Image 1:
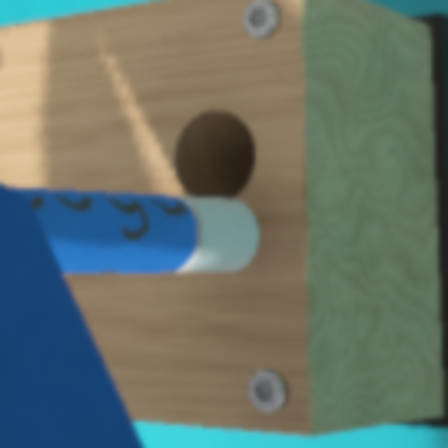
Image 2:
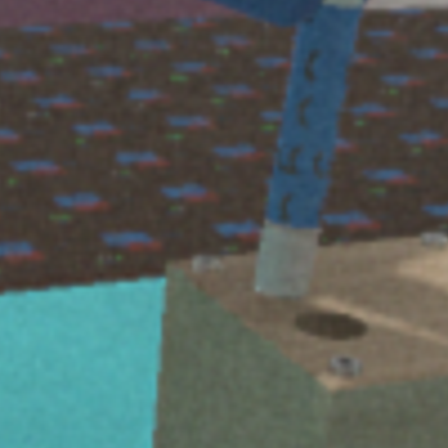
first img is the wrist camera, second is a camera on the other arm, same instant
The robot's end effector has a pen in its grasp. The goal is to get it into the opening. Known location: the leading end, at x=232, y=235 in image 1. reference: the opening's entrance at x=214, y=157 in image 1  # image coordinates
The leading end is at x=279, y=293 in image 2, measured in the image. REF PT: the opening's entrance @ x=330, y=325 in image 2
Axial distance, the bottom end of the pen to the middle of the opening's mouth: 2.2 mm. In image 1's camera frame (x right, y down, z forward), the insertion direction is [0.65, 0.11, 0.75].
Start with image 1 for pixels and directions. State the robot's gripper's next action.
Tilt the pen's rear end 2° up in the image and 6° closer to the camera, pivoting on its leading end. Shift the pen 10.2 mm up in the image and 5.7 mm farther from the camera. Then guide it straight in.
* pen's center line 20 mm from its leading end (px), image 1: x=131, y=232
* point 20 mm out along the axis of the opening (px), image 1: x=127, y=142
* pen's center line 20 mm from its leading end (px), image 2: x=299, y=183
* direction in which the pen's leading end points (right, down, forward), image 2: [-0.12, 0.94, 0.31]
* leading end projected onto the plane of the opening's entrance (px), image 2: x=278, y=304
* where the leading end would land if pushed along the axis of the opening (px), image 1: x=241, y=236
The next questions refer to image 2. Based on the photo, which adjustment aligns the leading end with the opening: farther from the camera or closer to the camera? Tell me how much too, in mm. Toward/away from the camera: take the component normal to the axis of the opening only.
7.0 mm closer
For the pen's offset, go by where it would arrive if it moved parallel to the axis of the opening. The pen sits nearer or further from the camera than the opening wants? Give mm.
Further, 7.0 mm.
